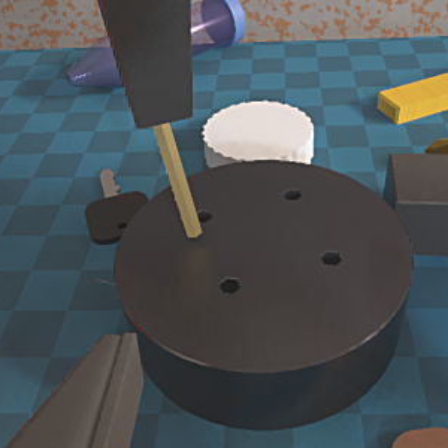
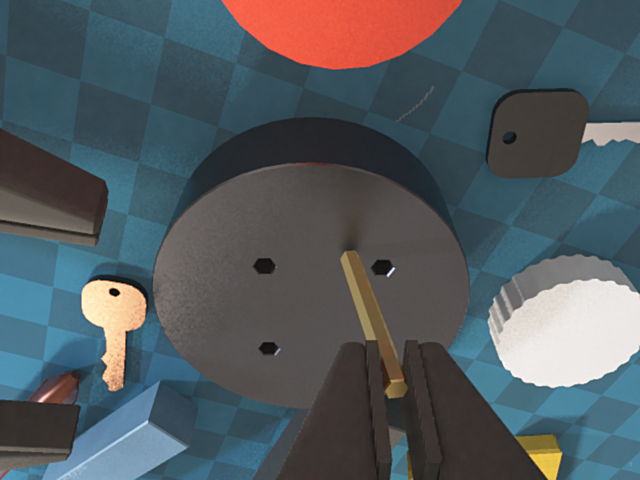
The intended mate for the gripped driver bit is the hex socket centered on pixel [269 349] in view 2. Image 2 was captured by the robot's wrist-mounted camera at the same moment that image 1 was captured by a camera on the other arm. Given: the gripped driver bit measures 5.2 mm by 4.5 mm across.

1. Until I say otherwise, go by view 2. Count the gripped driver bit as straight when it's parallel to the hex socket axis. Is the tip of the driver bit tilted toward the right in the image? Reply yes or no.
no
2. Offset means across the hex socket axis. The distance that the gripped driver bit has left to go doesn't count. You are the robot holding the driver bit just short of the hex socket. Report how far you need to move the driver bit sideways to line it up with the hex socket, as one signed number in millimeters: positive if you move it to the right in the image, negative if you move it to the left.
-21.7 mm
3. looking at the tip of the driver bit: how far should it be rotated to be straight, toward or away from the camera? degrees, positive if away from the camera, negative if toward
-5.8°
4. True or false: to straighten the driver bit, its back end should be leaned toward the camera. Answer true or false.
false
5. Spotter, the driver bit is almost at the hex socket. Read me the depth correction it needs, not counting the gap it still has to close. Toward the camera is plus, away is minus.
-35.8 mm
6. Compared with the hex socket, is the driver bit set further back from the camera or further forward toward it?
Further forward
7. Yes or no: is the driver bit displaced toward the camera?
Yes
